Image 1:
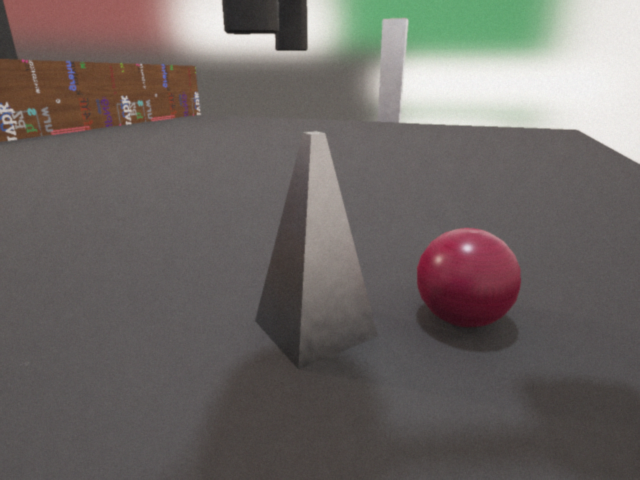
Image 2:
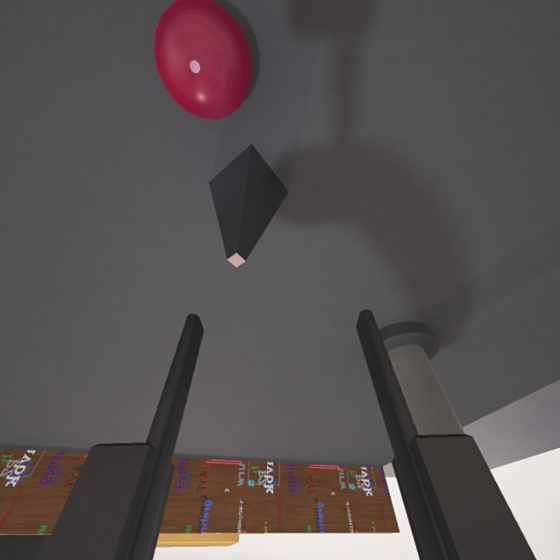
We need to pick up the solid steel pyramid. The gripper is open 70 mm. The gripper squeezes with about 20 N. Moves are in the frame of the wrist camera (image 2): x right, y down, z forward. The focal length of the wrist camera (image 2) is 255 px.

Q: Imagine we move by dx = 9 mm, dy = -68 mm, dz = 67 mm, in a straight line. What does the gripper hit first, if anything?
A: The solid steel pyramid
